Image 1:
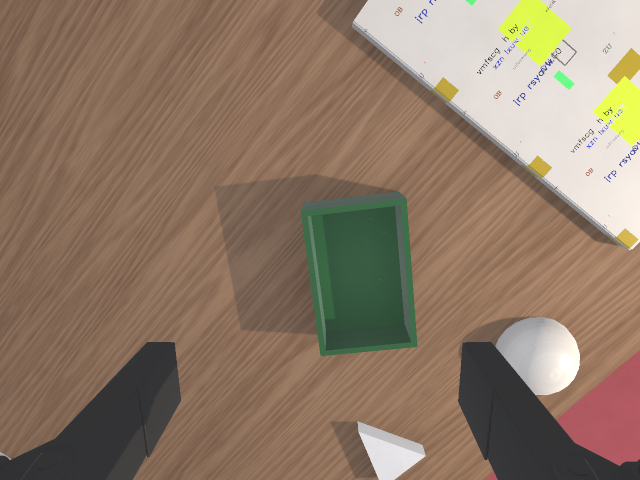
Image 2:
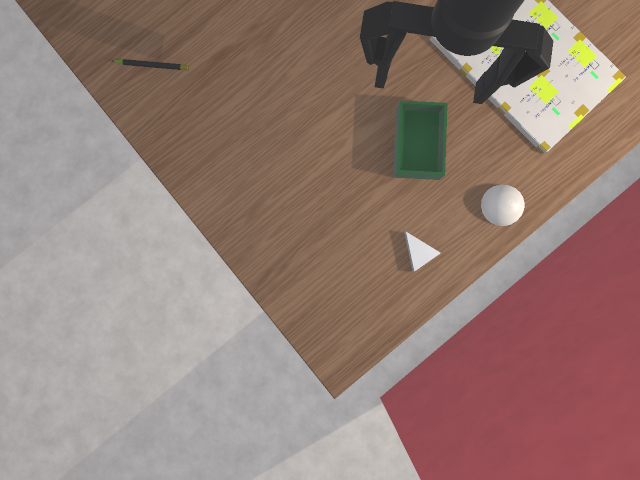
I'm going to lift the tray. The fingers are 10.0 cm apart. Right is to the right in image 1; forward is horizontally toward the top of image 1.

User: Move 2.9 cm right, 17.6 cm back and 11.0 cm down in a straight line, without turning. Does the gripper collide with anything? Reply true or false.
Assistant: false
